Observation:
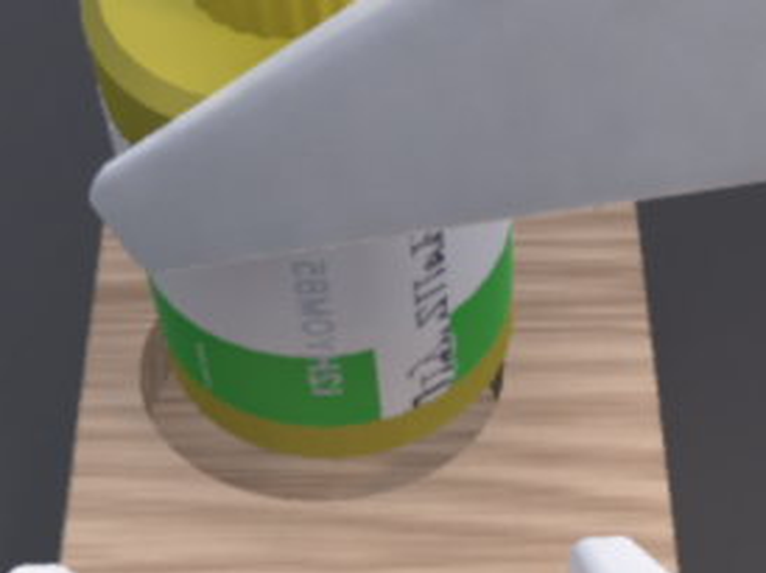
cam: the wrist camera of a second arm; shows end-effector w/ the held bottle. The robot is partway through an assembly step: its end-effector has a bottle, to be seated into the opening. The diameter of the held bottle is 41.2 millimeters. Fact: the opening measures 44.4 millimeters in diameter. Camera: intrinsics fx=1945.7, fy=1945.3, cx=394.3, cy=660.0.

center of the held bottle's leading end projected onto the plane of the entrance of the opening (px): (341, 368)

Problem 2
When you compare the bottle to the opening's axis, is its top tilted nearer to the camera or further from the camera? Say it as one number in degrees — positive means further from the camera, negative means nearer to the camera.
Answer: -7

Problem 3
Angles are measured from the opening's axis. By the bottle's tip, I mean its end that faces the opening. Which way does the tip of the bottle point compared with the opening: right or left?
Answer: Right

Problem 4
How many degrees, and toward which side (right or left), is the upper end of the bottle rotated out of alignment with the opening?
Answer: 4° to the left
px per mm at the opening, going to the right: 8.2
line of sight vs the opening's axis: 45°
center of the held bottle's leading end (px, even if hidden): (340, 327)

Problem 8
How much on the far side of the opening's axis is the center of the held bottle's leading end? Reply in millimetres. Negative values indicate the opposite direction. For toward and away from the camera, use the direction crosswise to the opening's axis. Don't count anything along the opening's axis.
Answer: -1

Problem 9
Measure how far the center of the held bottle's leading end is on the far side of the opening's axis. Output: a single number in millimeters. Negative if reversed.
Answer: -1
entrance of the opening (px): (321, 364)

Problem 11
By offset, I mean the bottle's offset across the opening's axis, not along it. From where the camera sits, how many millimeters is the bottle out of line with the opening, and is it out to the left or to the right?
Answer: 2 mm, to the right

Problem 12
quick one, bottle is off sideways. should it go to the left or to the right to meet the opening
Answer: to the left
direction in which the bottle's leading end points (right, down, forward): [0.06, 0.49, 0.87]
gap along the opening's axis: 7 mm
